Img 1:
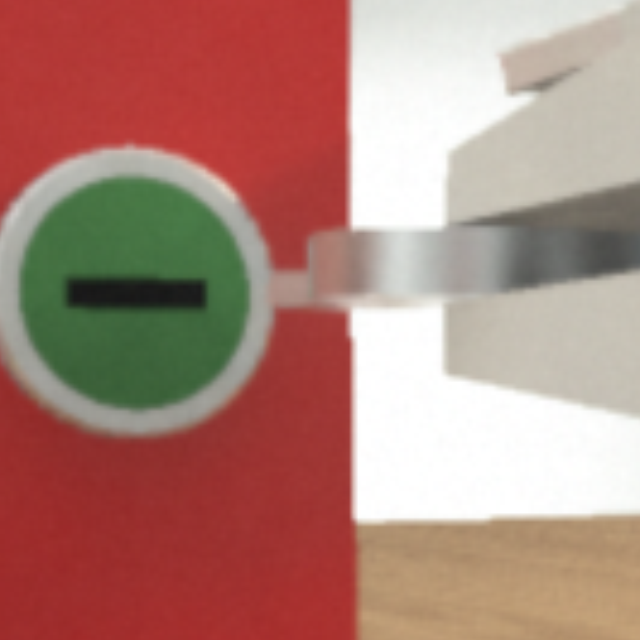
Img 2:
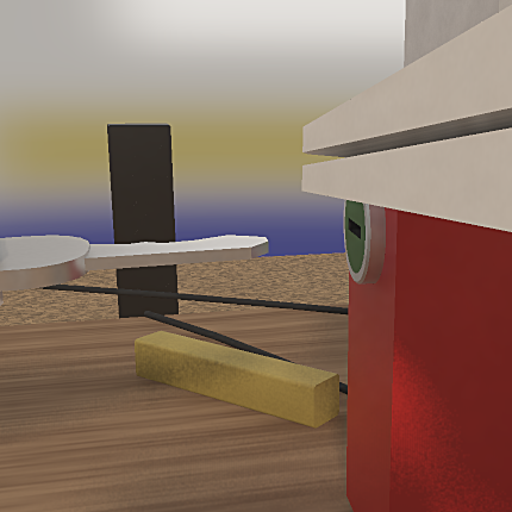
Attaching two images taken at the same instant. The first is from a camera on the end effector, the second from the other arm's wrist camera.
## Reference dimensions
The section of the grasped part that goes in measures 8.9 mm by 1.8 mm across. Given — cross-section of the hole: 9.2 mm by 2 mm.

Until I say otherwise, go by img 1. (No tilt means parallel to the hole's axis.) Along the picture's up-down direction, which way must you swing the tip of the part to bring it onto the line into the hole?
Downward
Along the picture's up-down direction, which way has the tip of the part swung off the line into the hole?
Upward
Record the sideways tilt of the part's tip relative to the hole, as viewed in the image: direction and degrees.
Left, 2°
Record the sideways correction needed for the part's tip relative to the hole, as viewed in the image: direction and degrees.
Right, 2°
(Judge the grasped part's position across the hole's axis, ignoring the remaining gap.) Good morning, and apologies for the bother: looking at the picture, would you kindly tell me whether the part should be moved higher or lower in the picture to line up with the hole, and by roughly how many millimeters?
Higher, by 0.7 mm
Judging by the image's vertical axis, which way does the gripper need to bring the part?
Up
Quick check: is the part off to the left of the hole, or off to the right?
It's off to the right.
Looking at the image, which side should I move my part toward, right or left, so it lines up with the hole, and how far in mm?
Left, 7.7 mm
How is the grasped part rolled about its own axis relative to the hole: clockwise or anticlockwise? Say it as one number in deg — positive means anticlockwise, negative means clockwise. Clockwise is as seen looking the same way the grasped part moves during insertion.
-2
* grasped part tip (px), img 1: x=314, y=294
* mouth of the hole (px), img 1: x=136, y=293
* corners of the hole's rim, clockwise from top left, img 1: x=63, y=276, x=206, y=278, x=207, y=310, x=64, y=309
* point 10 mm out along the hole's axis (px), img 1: x=166, y=285
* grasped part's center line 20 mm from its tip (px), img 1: x=426, y=285
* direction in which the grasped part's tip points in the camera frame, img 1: [-0.36, -0.12, 0.92]
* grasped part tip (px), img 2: x=267, y=244
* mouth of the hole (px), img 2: x=354, y=228
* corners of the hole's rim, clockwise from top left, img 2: x=348, y=217, x=361, y=226, x=361, y=239, x=348, y=229
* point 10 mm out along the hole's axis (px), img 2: x=294, y=229
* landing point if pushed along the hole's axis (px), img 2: x=365, y=241
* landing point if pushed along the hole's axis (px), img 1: x=254, y=306
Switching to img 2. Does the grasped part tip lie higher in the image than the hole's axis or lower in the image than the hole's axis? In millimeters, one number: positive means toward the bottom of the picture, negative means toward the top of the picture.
2.2
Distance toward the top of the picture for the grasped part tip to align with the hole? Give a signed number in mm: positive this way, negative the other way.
2.2
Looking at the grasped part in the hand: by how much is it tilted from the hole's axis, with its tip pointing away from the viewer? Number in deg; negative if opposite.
1
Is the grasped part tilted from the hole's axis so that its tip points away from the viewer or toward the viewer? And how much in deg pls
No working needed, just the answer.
away, 1°
